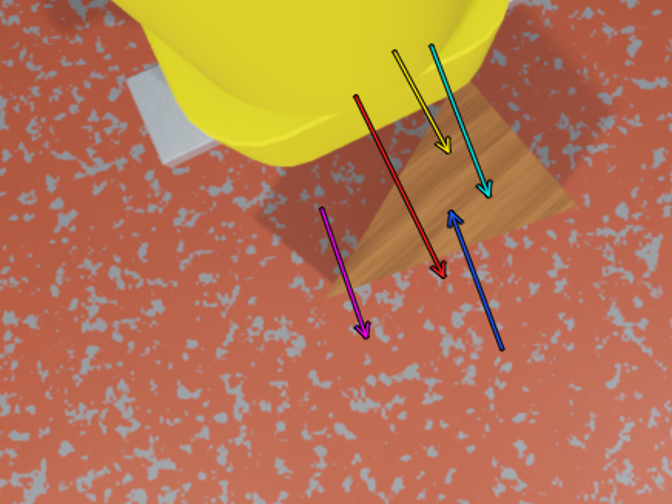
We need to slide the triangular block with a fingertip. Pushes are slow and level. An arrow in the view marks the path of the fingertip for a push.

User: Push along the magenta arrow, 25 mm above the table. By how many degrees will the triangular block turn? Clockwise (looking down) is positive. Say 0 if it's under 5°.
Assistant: -26
